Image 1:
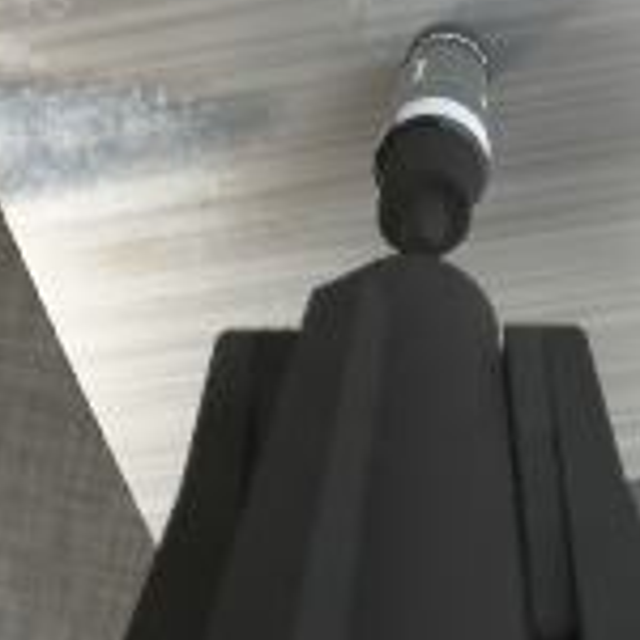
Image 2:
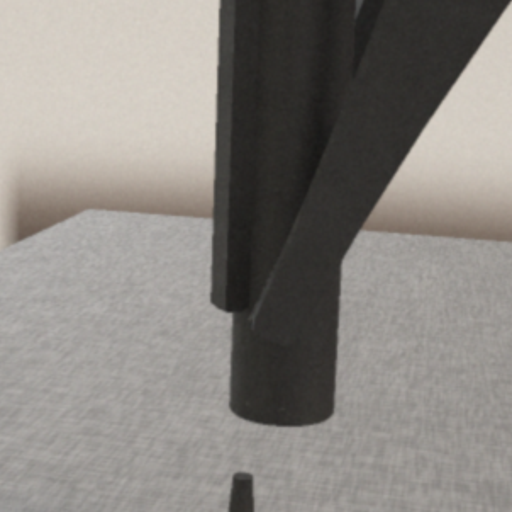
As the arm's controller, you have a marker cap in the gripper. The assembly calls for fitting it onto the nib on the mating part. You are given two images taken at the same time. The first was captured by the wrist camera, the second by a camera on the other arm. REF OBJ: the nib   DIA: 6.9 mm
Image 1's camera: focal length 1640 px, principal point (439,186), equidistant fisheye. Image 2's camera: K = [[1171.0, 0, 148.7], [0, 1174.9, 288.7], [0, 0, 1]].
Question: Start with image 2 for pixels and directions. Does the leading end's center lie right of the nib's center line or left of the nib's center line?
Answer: Right
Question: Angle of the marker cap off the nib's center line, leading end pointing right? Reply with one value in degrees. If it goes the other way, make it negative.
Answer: 1
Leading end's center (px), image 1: (409,339)
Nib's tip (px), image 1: (418,250)
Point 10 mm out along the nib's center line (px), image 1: (410,297)
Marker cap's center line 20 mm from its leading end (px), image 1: (398,468)
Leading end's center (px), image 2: (281,411)
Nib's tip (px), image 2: (243,476)
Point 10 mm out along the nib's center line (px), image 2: (248,380)
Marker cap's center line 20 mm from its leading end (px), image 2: (290,209)
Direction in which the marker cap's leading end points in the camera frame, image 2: [-0.02, 0.98, 0.21]
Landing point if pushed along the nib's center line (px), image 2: (277,478)
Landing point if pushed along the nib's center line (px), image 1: (414,303)
